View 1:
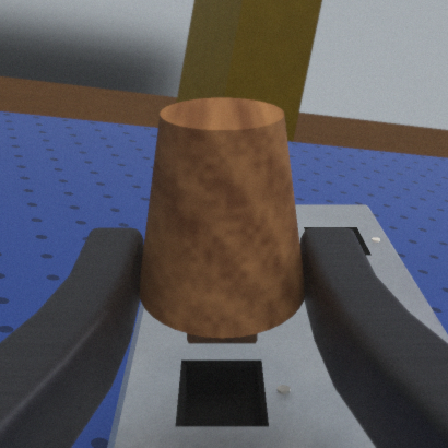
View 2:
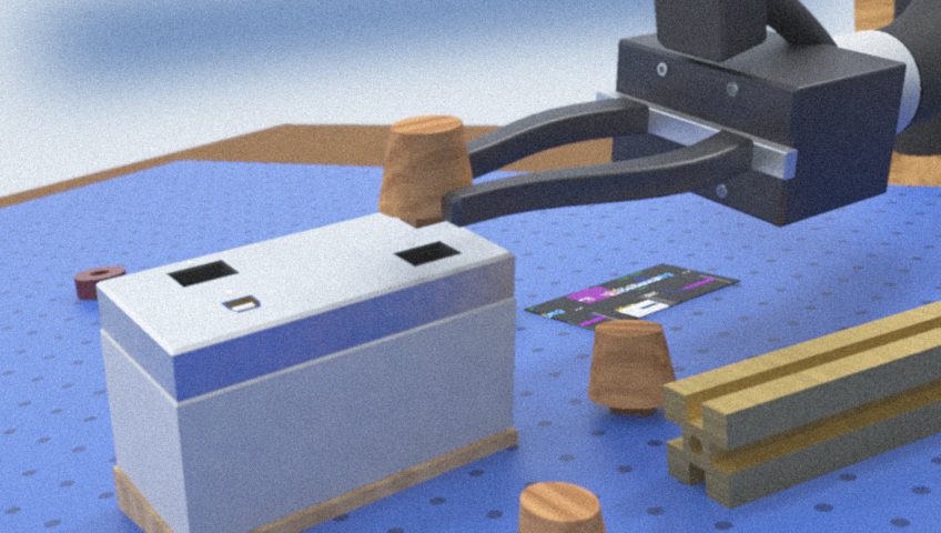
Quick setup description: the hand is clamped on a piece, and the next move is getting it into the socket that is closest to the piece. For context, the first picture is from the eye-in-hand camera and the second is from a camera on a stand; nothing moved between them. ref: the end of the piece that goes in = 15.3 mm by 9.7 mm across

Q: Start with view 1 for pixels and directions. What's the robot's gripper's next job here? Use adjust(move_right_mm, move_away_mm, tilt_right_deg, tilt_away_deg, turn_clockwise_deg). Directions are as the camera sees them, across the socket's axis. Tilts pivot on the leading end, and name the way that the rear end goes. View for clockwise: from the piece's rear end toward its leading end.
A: adjust(0.0, 0.0, 0, 0, 0)
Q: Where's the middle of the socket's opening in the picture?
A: [221, 390]
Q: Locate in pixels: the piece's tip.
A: [221, 319]
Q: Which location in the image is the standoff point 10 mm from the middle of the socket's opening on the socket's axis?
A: [221, 329]
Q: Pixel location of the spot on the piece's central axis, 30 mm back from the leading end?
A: [222, 120]
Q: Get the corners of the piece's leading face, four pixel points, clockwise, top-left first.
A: [192, 299], [251, 299], [255, 343], [188, 343]
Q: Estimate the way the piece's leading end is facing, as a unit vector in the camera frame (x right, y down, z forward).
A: [0.00, 0.98, 0.20]
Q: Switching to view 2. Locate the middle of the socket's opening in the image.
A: [427, 253]
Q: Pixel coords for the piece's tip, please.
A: [427, 219]
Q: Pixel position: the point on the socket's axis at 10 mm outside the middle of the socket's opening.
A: [427, 224]
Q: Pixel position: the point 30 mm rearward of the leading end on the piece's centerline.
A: [426, 127]
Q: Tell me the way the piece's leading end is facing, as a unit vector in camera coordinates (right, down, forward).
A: [-0.01, 0.91, 0.40]
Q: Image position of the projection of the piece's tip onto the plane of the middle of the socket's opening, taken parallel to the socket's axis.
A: [427, 253]
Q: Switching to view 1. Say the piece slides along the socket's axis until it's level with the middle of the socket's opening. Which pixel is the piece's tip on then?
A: [221, 390]
